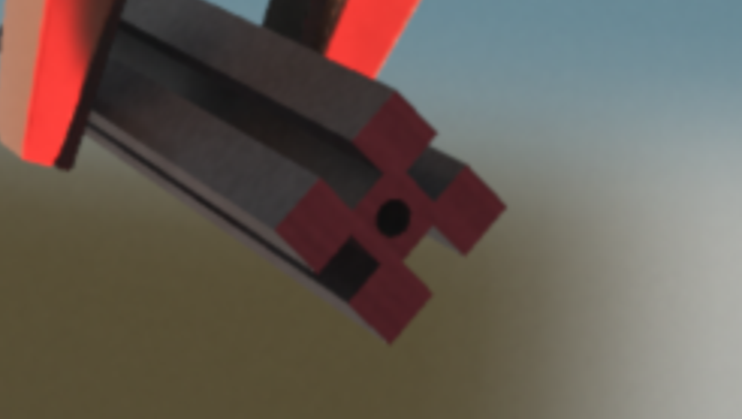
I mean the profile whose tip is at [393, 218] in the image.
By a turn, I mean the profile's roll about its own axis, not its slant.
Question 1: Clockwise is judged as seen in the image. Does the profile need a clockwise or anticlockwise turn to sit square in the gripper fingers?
Anticlockwise
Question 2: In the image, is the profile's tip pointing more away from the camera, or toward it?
Toward
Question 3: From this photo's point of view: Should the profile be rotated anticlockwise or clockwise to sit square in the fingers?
Anticlockwise
